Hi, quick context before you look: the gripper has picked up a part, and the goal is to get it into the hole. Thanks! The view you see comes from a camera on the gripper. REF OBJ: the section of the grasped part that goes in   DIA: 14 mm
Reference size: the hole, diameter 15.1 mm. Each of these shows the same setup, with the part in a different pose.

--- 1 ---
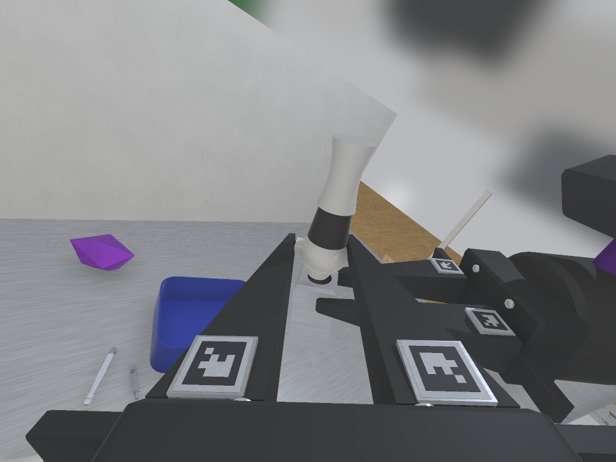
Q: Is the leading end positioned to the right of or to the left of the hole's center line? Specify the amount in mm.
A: left, 1.5 mm

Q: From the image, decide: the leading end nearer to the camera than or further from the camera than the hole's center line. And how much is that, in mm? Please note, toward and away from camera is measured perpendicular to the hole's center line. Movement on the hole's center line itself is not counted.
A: nearer, 8.0 mm
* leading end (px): (317, 273)
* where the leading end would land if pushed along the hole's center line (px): (316, 284)
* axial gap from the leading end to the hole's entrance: 8.0 mm

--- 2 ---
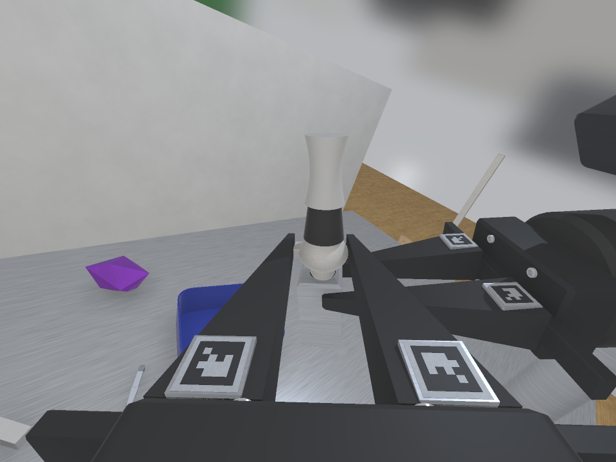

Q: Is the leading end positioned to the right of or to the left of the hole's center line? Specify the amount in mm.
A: left, 0.2 mm

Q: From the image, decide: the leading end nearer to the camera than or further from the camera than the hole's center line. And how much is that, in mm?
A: nearer, 3.7 mm
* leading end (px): (322, 274)
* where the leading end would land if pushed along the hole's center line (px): (322, 275)
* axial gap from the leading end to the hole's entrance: 0.9 mm

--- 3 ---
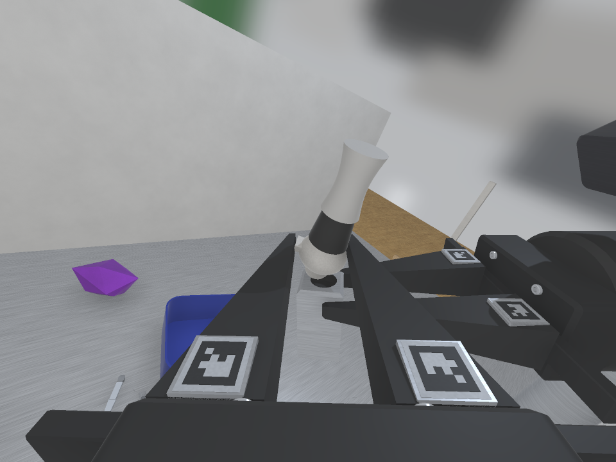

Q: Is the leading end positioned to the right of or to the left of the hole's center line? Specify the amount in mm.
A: left, 5.0 mm

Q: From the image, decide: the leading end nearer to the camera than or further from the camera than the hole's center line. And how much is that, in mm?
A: further, 4.9 mm
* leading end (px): (315, 271)
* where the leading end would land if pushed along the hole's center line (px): (315, 274)
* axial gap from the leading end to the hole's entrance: 2.1 mm

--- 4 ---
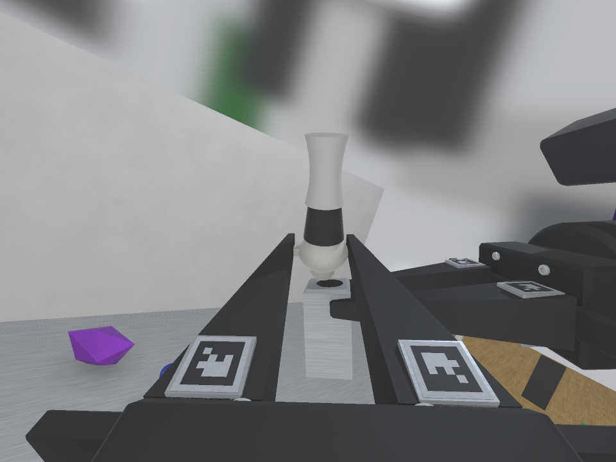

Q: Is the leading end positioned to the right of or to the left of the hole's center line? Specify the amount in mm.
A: left, 4.0 mm

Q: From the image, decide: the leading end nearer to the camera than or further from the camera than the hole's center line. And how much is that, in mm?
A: further, 1.4 mm
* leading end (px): (322, 274)
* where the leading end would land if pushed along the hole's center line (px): (322, 282)
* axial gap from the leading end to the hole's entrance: 4.8 mm
